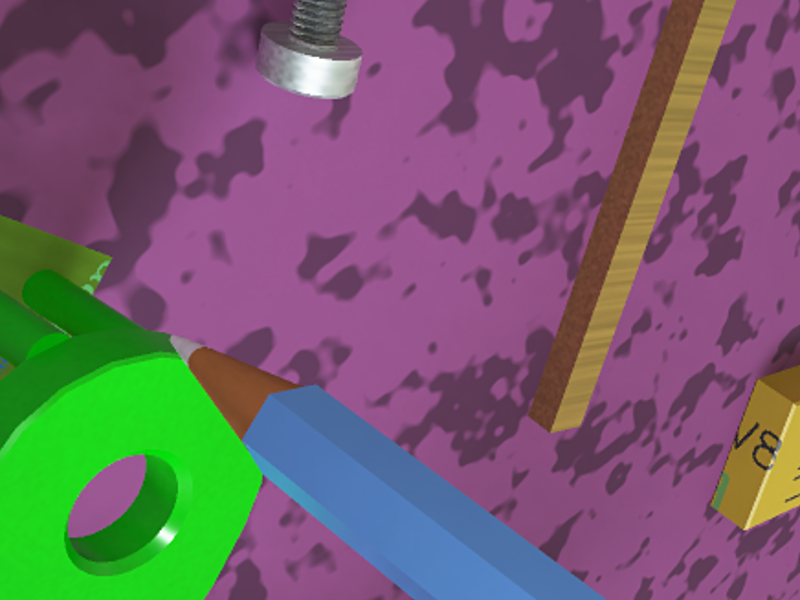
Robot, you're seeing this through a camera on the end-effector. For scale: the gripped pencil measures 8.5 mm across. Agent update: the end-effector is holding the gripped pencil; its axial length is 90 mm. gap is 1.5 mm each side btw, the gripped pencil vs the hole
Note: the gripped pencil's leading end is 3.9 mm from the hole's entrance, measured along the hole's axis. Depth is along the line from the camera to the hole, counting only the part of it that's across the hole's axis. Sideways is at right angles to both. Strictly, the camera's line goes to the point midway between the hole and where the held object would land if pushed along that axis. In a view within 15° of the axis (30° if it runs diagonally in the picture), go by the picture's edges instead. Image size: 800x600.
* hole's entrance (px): (131, 513)
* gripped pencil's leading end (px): (174, 339)
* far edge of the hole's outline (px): (167, 534)
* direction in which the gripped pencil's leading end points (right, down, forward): [-0.73, -0.43, 0.53]
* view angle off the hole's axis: 47°
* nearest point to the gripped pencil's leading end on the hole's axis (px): (156, 531)
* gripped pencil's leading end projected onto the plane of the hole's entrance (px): (147, 321)
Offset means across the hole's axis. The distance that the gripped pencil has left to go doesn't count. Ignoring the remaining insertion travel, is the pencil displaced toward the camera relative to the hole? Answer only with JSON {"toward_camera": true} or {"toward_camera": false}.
{"toward_camera": true}
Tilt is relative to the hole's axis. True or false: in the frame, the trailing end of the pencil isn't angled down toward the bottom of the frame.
False
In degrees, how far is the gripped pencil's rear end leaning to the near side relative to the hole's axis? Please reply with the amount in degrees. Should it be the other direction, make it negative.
5
